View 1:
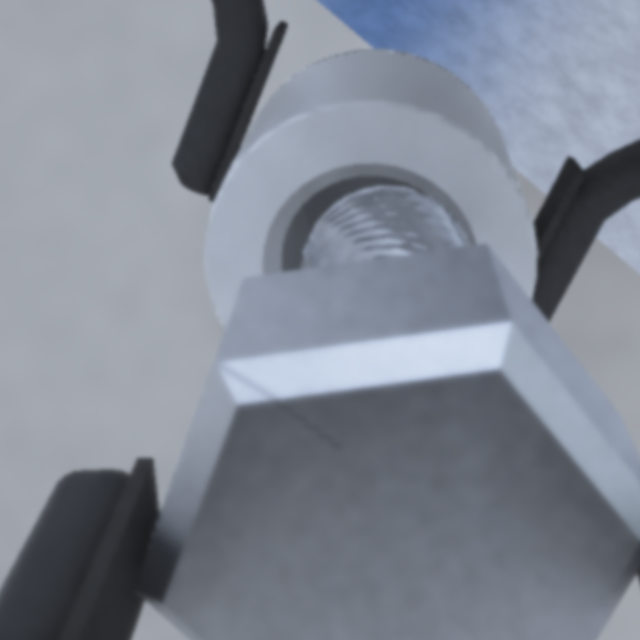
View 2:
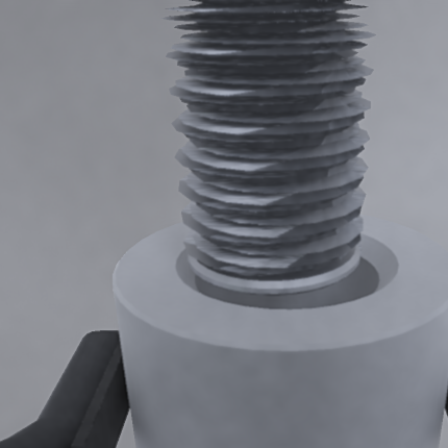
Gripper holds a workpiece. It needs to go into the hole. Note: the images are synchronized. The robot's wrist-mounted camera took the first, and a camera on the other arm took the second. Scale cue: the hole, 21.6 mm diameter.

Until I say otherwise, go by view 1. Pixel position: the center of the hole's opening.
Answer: (370, 269)

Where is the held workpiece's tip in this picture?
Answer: (387, 264)

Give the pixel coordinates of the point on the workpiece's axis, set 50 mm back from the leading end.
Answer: (396, 485)

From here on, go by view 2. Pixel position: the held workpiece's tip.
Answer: (274, 257)

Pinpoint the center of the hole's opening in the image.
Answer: (287, 258)

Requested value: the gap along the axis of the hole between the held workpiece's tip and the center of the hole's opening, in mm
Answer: 0.8 mm

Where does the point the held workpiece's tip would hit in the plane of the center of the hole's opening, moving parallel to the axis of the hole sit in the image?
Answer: (274, 264)

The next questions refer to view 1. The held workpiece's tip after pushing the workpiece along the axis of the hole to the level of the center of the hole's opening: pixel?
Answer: (387, 261)

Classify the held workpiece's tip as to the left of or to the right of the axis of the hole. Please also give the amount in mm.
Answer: Right, 2.0 mm

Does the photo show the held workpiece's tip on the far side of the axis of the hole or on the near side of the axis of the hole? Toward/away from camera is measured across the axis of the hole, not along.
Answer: Near side

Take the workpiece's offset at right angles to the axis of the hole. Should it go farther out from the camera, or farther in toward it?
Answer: Farther out from the camera, 1.1 mm.

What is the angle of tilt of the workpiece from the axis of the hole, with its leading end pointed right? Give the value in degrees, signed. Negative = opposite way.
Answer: -1

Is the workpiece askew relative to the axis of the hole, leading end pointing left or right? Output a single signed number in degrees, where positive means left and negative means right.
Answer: 1

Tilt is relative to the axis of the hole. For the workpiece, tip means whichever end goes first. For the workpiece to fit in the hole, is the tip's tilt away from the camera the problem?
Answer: Yes

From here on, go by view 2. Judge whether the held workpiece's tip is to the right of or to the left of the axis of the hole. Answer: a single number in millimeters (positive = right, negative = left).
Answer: -1.4

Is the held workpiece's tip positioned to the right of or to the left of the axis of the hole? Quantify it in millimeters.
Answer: Left, 1.4 mm
